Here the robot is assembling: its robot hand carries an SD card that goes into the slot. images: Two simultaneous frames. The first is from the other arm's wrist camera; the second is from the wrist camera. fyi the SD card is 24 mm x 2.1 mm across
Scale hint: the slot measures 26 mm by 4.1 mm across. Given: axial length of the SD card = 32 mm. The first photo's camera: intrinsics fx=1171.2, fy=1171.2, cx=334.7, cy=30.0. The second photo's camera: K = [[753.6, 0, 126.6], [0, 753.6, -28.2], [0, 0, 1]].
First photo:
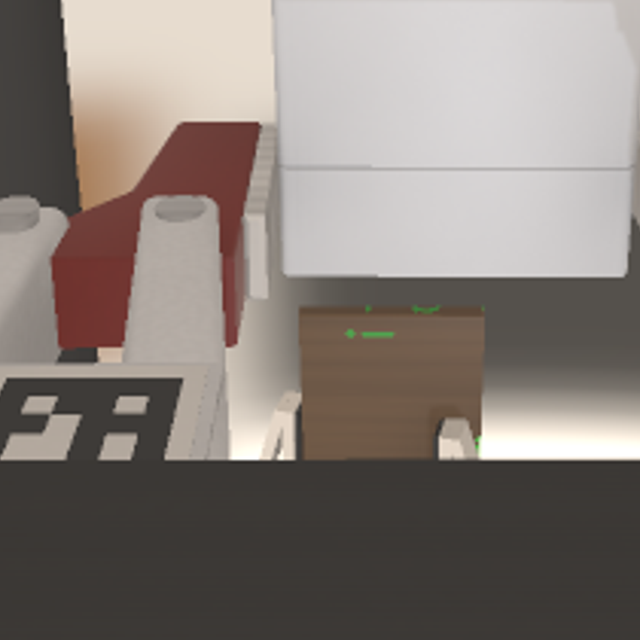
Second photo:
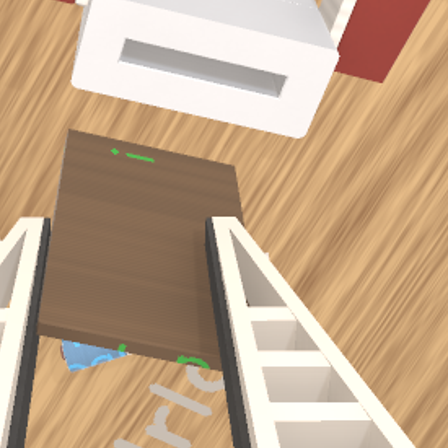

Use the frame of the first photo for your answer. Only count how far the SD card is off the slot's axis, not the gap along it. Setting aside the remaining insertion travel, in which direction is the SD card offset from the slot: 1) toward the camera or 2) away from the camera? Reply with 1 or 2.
2
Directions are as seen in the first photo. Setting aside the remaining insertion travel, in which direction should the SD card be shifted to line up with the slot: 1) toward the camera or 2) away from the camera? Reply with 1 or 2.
1
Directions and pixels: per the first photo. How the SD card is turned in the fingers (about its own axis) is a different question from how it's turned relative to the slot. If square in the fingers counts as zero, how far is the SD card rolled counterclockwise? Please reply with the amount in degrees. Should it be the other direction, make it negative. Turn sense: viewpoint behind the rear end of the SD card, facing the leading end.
-15
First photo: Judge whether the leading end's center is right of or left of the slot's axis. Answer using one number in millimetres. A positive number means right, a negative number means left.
-7.2
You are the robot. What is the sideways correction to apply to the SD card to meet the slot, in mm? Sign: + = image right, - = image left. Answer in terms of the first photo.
+7.2 mm
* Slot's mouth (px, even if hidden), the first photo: (449, 236)
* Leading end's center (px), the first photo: (391, 310)
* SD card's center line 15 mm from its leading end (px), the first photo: (391, 404)
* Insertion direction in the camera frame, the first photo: [-0.02, -0.93, -0.37]
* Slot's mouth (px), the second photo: (203, 69)
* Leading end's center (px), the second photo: (150, 152)
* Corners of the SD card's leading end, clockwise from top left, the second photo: (68, 127), (234, 164), (230, 176), (65, 139)
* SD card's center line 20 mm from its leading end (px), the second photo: (151, 261)
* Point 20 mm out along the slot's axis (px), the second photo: (213, 150)
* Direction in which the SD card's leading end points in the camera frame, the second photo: [0.02, -0.42, 0.91]
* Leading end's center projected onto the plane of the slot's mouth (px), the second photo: (150, 92)
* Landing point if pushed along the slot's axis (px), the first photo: (391, 209)
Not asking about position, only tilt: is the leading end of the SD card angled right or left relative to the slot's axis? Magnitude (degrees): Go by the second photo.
0°
